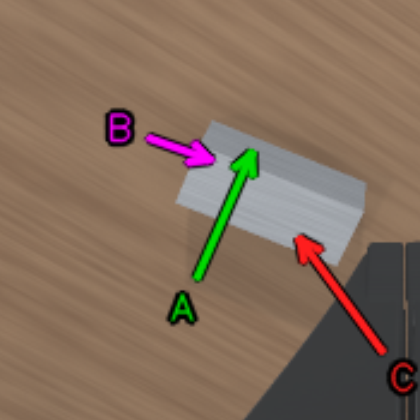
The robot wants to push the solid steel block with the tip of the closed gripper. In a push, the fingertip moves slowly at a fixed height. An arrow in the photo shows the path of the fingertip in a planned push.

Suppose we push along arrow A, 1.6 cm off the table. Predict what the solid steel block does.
It slides, and turns clockwise by about 50° (seen from above).

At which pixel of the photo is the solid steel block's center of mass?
(273, 192)
